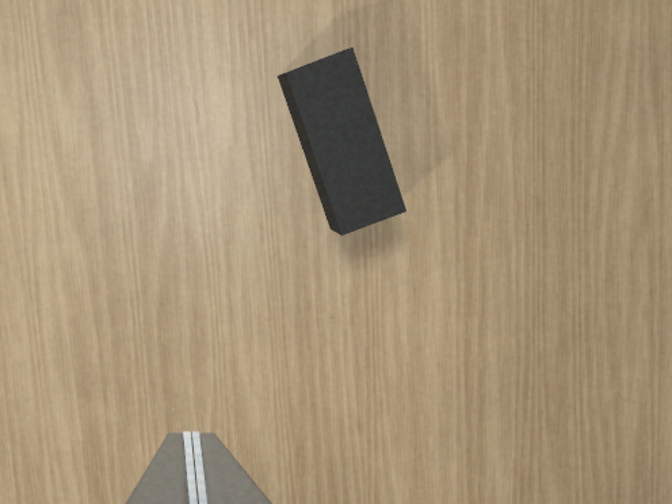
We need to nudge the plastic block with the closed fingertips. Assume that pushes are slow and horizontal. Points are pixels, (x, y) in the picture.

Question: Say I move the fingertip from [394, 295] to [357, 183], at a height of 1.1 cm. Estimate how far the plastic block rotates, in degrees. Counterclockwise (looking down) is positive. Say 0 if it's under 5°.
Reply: 0

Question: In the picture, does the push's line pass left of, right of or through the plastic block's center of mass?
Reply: Through it

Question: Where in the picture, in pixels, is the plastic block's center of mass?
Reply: [341, 142]

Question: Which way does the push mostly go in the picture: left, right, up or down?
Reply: up
